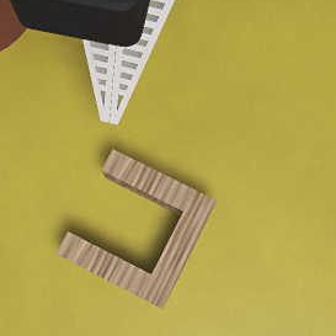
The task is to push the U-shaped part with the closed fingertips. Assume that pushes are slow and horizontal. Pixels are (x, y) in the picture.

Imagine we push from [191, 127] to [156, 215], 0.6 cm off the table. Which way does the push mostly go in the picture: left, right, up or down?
down

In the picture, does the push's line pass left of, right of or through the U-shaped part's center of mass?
Through it

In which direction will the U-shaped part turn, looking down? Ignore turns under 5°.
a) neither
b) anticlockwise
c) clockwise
a
